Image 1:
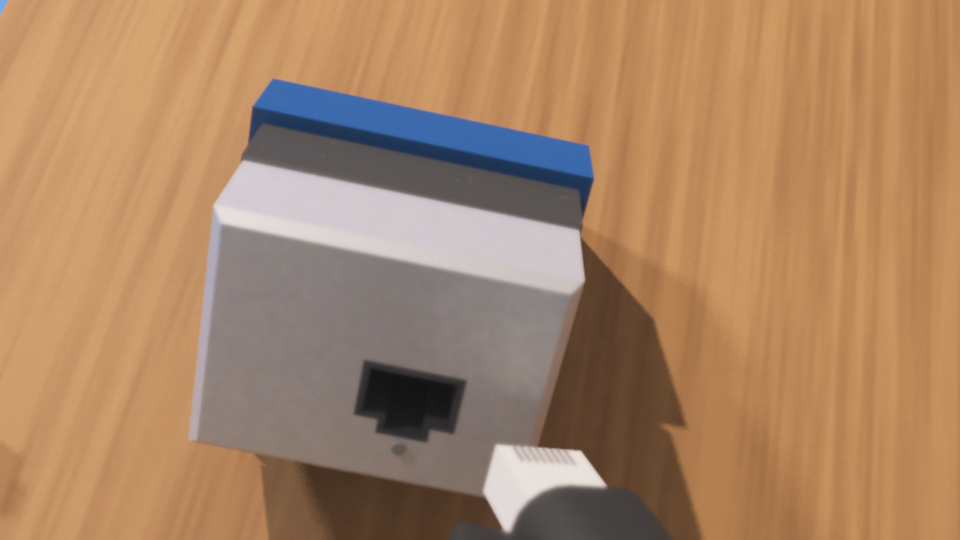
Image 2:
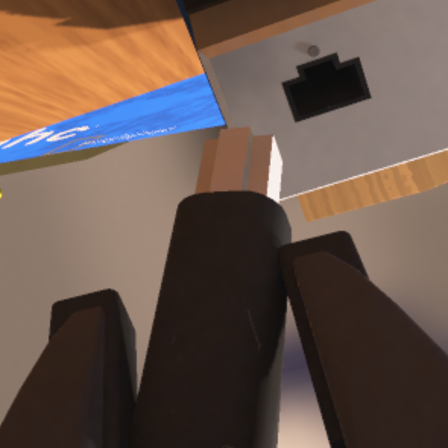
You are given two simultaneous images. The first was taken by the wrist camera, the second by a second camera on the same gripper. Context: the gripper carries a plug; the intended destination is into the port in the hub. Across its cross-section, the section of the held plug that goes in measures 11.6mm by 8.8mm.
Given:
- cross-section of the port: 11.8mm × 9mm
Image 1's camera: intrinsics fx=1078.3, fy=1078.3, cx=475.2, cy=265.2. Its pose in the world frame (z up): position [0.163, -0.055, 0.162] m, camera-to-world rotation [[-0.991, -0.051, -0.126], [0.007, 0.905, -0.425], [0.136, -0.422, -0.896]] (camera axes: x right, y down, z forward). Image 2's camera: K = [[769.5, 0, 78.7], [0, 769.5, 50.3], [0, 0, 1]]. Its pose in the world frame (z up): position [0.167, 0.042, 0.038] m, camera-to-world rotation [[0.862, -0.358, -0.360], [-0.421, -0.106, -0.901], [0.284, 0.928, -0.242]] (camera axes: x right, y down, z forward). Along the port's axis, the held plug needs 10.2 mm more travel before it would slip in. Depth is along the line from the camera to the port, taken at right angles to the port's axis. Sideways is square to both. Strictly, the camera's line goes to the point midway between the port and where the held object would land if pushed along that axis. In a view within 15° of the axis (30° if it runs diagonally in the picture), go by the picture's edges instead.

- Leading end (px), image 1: (531, 470)
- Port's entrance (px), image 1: (409, 397)
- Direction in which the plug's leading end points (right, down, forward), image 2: [0.26, -0.63, 0.73]
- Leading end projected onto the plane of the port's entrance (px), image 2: (235, 118)

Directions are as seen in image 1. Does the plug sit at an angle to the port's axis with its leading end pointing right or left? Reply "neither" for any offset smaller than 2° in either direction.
Left

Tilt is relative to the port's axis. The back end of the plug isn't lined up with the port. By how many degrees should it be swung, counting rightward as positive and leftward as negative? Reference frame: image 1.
-18.5°

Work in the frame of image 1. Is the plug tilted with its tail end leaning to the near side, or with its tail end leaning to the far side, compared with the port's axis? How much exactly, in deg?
6.1° to the near side

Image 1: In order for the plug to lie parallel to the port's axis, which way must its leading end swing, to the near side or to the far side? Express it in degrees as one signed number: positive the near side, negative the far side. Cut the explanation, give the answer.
6.1

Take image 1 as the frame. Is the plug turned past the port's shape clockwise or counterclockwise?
clockwise

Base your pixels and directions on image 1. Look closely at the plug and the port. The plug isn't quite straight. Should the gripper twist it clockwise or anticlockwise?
anticlockwise
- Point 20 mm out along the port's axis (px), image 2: (358, 153)
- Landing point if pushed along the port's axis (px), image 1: (531, 423)
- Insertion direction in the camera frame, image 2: [0.04, -0.44, 0.90]

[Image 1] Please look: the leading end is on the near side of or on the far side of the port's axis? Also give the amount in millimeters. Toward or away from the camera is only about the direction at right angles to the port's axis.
2.6 mm to the far side

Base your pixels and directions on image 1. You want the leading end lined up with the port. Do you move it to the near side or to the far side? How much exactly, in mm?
2.6 mm to the near side
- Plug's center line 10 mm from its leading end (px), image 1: (559, 514)
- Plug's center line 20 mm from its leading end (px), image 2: (230, 246)
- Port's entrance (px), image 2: (326, 90)
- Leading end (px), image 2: (243, 149)
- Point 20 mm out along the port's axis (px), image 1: (393, 491)
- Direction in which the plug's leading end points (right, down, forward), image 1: [-0.28, -0.35, 0.89]

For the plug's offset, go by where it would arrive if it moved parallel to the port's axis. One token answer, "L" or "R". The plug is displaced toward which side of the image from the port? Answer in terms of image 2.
L

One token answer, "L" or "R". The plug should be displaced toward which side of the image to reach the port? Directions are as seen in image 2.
R
